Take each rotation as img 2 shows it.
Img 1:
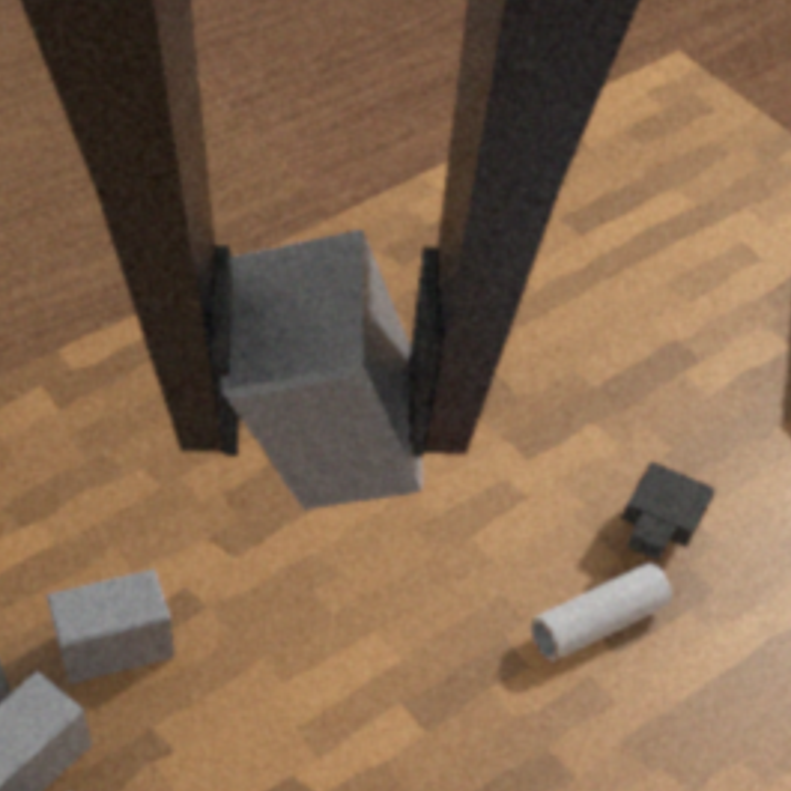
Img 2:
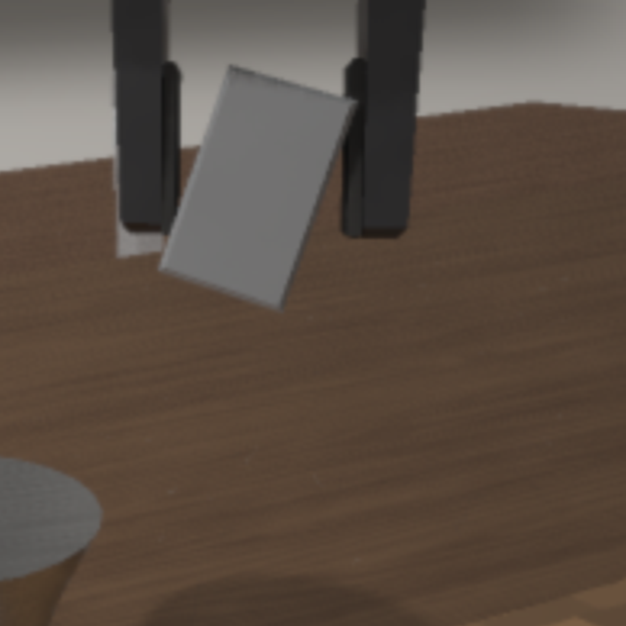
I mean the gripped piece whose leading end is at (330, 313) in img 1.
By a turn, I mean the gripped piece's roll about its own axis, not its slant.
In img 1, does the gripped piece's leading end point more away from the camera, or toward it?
away
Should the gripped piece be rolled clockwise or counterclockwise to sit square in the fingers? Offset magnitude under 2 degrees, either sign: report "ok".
counterclockwise
